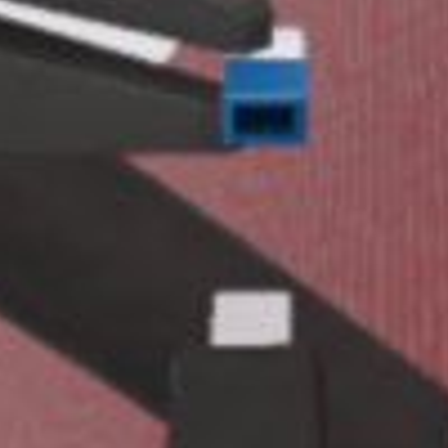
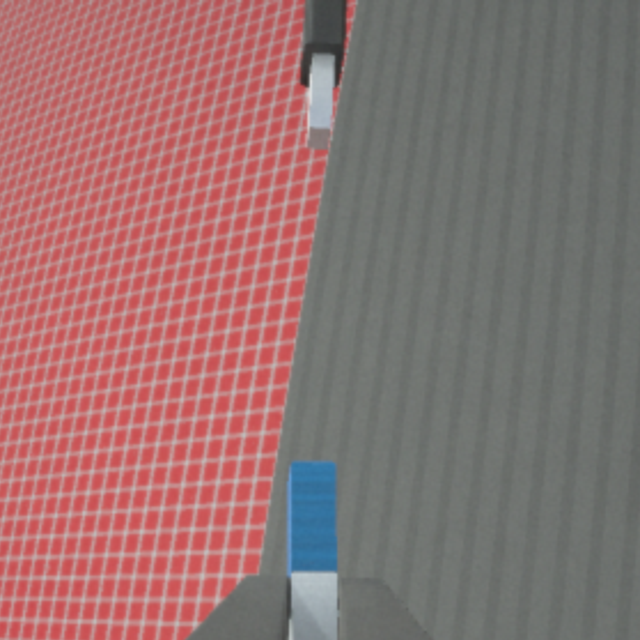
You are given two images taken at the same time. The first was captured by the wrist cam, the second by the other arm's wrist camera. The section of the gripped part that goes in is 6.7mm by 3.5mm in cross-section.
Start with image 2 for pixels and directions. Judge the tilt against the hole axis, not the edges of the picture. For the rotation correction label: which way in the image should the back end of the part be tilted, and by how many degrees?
Left, 2°
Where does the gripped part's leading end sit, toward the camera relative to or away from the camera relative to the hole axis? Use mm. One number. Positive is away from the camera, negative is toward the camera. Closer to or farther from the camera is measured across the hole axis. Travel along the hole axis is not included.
-1
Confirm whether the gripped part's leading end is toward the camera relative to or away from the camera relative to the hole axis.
Toward
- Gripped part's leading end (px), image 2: [318, 138]
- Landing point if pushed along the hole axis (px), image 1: [252, 130]
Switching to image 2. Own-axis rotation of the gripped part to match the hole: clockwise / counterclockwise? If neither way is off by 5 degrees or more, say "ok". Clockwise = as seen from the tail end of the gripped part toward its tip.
ok
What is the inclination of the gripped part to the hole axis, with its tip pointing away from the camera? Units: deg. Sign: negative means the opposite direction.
+1
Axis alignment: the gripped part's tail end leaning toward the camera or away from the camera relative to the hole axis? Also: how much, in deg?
Toward, 1 degree
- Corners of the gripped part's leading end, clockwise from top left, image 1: [215, 293], [289, 292], [290, 328], [216, 328]
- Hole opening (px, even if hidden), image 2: [311, 471]
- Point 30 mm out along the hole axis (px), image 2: [310, 285]
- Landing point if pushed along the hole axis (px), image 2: [319, 468]
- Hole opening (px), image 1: [264, 121]
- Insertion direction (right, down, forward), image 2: [0.02, 0.98, -0.20]
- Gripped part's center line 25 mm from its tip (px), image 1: [247, 432]
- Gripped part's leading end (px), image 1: [253, 310]
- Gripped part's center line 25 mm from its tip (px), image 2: [324, 20]
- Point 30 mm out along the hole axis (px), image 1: [266, 205]
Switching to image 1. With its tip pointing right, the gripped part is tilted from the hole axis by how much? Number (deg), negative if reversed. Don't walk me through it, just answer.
+1
